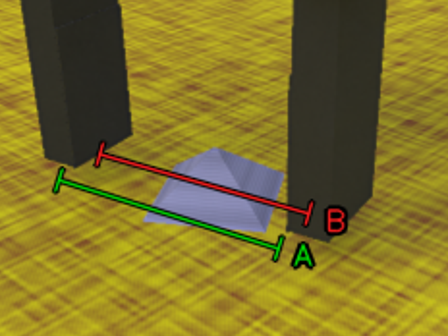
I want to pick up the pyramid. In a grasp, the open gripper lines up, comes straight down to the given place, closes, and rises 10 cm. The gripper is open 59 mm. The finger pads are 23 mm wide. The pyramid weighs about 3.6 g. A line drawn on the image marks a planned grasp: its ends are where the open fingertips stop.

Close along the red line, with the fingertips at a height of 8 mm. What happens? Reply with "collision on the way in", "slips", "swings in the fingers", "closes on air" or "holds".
slips
